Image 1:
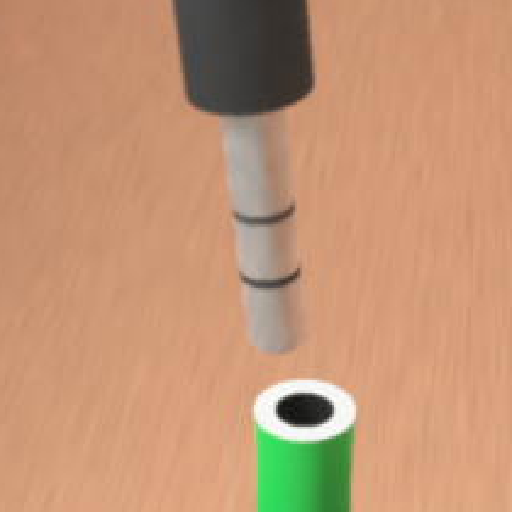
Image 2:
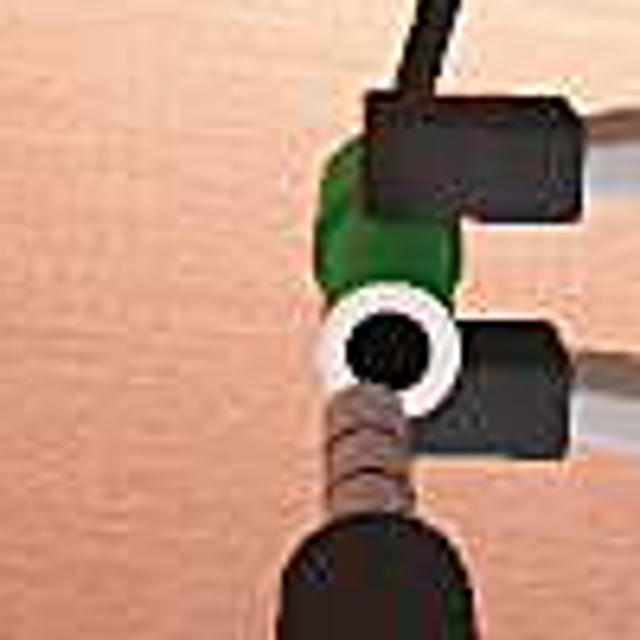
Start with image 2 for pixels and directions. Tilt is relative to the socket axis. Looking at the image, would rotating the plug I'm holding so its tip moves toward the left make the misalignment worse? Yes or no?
Yes

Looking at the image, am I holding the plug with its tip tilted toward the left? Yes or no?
Yes

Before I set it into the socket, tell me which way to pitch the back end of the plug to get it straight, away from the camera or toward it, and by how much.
Toward the camera by 5.4°

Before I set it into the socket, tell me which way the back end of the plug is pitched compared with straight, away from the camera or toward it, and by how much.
Away from the camera by 5.4°

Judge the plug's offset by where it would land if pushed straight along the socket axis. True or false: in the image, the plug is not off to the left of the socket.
False

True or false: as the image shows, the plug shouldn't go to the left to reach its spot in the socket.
True

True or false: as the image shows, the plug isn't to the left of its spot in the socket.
False

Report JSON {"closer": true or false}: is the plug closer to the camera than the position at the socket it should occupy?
{"closer": false}

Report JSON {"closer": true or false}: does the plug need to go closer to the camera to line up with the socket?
{"closer": true}
